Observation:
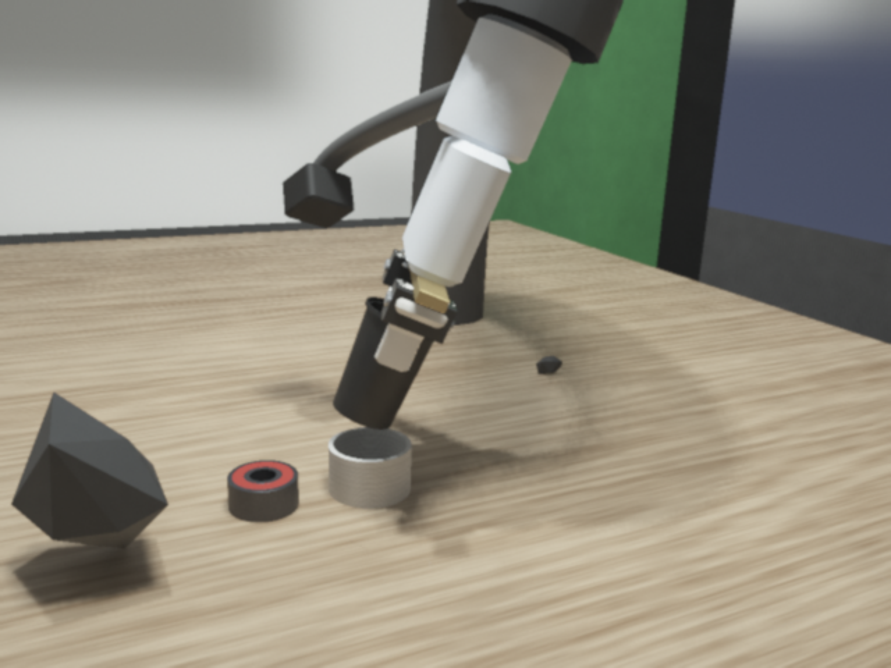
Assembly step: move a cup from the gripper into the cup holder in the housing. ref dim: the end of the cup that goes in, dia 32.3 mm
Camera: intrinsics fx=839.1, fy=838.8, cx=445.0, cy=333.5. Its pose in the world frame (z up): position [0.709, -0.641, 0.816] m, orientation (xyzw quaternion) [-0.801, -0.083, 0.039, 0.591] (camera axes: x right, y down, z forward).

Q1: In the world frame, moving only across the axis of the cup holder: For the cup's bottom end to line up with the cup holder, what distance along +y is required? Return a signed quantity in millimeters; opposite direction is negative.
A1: -3
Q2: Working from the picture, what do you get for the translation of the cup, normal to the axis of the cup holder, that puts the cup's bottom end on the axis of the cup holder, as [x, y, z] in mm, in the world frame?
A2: [5.2, -3.0, 0.0]
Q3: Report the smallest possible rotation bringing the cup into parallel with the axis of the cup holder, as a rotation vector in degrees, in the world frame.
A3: [6, -21, 0]
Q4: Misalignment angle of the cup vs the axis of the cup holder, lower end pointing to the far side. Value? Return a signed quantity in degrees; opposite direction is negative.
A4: -1
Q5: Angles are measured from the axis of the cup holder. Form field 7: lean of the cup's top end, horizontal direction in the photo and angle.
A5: Right, 21°
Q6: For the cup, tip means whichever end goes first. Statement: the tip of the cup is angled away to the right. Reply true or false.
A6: false
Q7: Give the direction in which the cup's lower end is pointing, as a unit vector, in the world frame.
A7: [-0.35, -0.11, -0.93]
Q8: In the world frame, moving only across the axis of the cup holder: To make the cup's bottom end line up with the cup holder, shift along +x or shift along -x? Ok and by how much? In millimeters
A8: 5 mm +x
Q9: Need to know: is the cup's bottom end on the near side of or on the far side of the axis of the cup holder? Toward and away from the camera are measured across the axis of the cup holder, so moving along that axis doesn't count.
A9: far side
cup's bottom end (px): [362, 413]
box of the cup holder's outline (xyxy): [332, 428, 406, 459]
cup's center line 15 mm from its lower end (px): [373, 387]
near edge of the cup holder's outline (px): [370, 459]
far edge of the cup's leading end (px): [362, 401]
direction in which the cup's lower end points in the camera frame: [-0.40, 0.89, 0.23]
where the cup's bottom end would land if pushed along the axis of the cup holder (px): [361, 440]
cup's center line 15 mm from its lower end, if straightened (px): [362, 385]
